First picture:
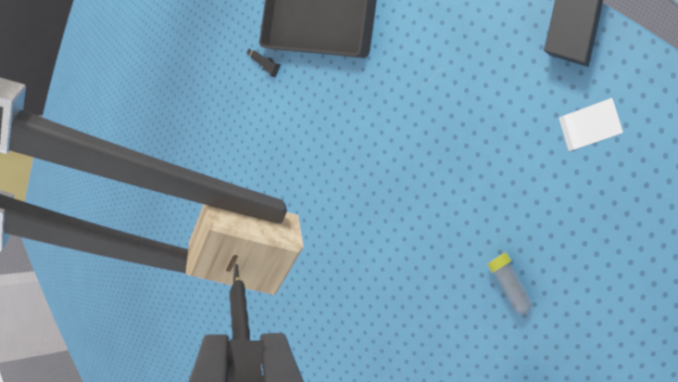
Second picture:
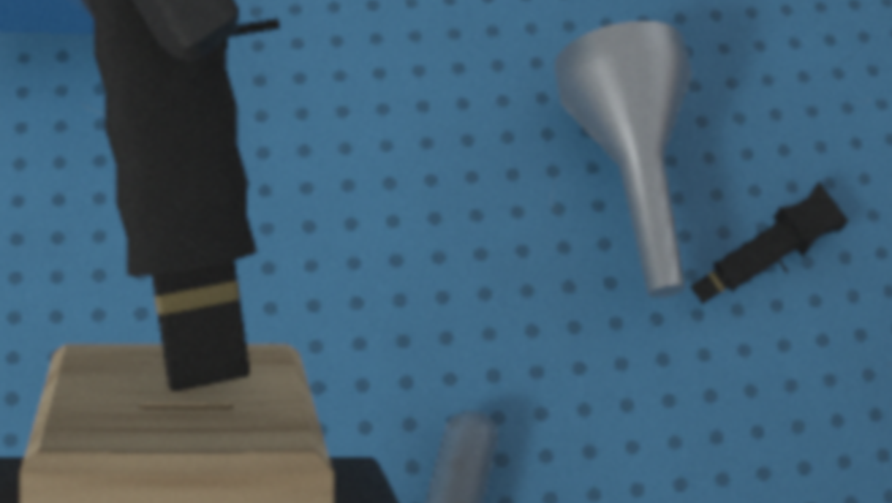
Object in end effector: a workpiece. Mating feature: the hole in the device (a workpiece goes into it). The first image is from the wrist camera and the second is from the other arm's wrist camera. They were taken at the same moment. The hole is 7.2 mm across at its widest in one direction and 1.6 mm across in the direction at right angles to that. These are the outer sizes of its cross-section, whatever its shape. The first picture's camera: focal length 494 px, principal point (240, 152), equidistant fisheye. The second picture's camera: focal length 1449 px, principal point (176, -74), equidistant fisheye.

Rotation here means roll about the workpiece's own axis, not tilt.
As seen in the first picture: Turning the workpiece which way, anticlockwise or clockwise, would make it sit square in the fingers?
anticlockwise
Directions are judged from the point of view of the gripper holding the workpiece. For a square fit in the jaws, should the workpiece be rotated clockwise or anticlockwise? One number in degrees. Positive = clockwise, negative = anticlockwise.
-8
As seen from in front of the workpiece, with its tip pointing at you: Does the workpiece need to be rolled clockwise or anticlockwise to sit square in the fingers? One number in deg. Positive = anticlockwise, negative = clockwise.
-8
